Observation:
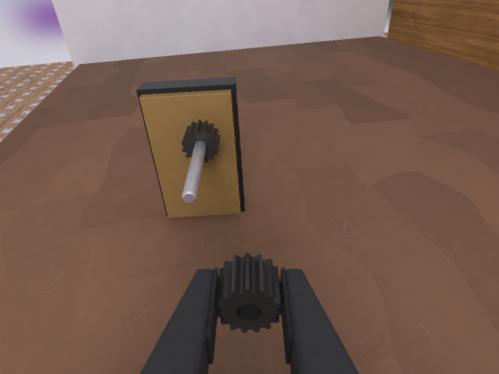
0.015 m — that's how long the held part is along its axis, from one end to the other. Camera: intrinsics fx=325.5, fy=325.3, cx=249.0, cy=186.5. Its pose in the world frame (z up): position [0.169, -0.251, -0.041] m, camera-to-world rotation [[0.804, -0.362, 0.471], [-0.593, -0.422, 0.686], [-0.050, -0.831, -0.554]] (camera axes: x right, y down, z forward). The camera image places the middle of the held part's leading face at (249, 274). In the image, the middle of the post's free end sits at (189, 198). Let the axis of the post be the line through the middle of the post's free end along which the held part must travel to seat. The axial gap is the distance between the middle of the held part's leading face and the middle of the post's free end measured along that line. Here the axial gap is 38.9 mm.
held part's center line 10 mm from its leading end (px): (249, 298)
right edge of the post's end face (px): (194, 198)
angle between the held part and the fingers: 0°
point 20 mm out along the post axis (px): (182, 228)
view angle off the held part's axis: 47°
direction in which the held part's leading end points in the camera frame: [0.00, -0.53, 0.85]
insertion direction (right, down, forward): [-0.03, -0.55, 0.83]
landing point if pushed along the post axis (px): (246, 207)

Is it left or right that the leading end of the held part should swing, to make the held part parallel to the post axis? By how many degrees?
2° left

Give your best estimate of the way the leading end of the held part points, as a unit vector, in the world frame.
[0.59, 0.81, -0.03]

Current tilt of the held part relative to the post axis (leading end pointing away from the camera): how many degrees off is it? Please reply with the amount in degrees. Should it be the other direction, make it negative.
+1

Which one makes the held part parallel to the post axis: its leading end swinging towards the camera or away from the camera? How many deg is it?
1° towards

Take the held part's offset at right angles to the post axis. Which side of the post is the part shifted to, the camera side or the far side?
The far side, 3 mm.

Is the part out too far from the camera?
Yes

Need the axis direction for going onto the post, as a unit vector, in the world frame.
[0.57, 0.82, 0.00]

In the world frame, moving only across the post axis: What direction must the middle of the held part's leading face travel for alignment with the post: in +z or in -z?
+z

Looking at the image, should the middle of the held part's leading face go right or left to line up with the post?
left

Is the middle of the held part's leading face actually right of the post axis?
yes
